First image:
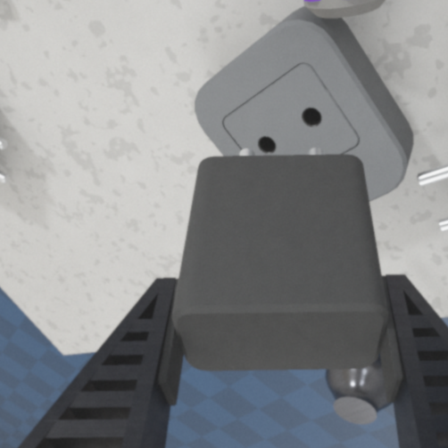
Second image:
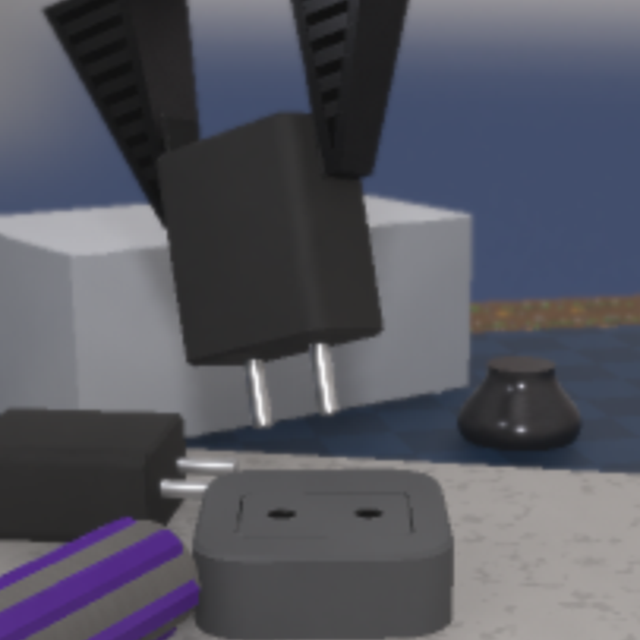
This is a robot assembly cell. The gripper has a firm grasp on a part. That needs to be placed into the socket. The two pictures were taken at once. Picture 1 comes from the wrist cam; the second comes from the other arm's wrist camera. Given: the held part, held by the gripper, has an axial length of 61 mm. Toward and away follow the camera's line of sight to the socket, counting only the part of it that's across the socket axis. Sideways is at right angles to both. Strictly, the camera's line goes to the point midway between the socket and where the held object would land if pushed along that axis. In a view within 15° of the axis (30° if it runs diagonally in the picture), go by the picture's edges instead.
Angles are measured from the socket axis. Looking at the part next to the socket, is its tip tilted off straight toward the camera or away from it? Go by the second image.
Its tip is tilted off toward the camera.

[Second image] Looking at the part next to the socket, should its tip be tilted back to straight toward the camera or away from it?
Its tip should be tilted back away from the camera.

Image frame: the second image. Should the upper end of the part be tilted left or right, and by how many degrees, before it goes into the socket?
Right, 8 degrees

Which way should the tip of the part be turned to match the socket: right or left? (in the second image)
Left

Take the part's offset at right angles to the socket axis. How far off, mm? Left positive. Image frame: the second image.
6.2 mm

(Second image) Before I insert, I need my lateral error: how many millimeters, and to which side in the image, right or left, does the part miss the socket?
6.2 mm, left

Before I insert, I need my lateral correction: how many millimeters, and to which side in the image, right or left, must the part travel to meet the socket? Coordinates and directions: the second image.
6.2 mm, right
